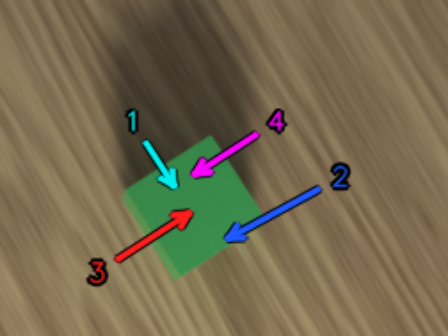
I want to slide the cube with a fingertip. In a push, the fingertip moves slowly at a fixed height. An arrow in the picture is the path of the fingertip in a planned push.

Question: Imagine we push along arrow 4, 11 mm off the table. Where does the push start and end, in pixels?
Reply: From [256, 134] to [194, 174]

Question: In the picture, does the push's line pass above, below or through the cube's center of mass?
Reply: Above it

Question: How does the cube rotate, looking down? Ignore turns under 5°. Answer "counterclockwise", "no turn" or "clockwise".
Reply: counterclockwise
